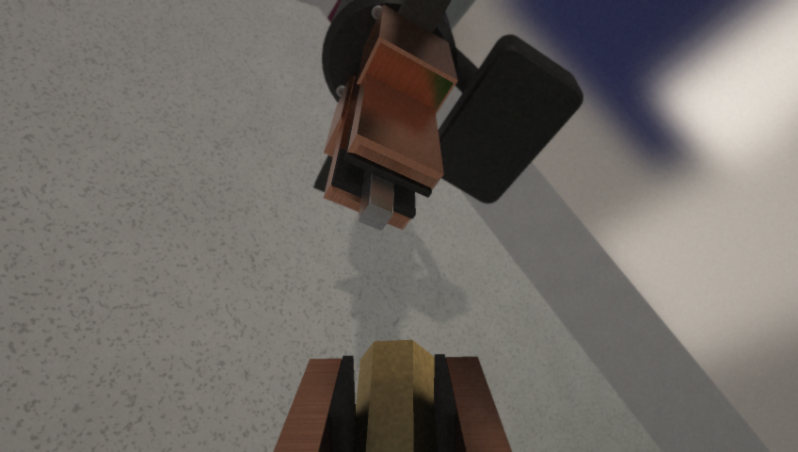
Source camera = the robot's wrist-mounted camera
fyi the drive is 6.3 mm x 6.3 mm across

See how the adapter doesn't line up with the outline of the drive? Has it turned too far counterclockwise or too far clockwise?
counterclockwise
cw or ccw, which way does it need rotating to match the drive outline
cw
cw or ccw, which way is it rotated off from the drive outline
ccw
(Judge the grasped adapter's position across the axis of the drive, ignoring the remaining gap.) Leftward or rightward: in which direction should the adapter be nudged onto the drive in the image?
Leftward
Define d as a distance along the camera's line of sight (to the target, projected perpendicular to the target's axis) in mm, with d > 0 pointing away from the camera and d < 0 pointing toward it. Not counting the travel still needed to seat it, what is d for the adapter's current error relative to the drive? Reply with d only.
13.5
